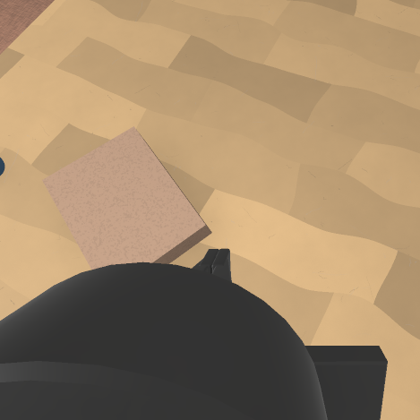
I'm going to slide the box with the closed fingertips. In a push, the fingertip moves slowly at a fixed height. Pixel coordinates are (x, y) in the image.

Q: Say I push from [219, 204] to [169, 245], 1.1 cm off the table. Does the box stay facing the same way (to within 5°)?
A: No.
